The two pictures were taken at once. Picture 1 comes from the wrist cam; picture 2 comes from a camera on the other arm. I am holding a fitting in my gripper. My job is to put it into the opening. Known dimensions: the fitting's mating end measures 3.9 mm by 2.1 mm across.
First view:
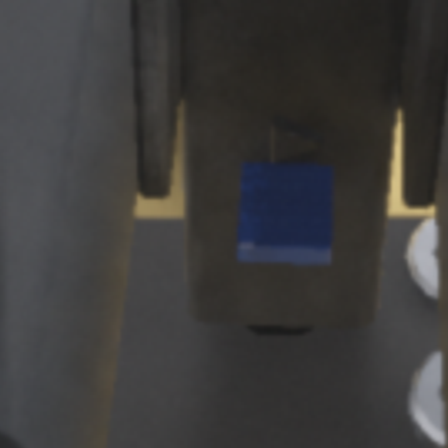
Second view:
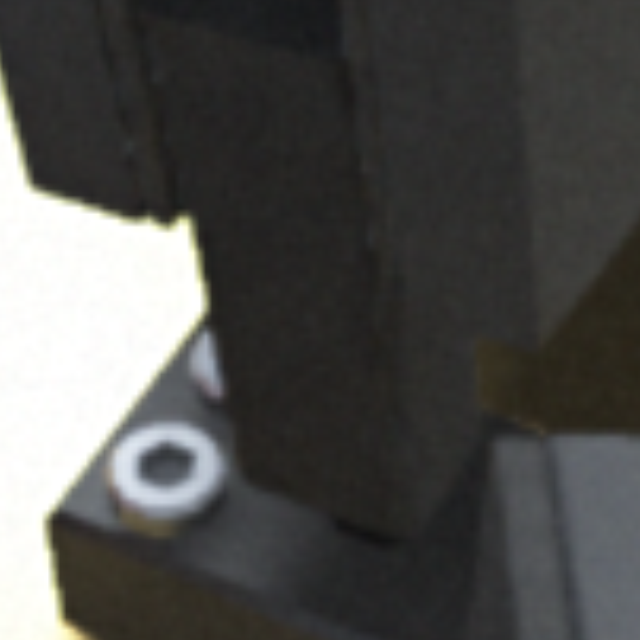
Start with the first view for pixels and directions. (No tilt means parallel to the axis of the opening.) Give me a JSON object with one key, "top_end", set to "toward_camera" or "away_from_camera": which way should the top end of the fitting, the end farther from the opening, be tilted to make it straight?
{"top_end": "toward_camera"}
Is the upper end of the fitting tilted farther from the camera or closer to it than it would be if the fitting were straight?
farther
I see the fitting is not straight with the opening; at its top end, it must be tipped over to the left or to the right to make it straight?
It must be tipped to the left.
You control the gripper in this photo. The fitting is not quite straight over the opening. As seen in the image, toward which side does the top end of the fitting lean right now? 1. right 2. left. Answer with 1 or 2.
1
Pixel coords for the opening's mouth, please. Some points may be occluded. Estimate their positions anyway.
(281, 315)
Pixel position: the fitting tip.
(281, 310)
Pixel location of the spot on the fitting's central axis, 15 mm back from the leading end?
(288, 148)
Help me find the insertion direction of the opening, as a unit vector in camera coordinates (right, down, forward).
[0.03, 0.75, 0.66]
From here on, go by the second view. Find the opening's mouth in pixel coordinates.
(370, 522)
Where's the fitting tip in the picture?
(369, 512)
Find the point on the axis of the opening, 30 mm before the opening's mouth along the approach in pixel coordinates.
(358, 89)
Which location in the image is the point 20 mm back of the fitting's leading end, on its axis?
(328, 243)
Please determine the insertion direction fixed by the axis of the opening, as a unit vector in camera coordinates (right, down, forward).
[0.07, 0.61, 0.79]
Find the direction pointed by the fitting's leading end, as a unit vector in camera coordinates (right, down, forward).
[0.15, 0.60, 0.79]
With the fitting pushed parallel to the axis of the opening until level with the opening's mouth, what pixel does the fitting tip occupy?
(369, 520)
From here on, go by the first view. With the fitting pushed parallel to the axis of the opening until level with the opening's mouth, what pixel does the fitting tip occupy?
(282, 316)
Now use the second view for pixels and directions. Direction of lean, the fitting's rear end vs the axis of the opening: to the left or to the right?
Left
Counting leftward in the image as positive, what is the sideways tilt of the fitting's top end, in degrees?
5°
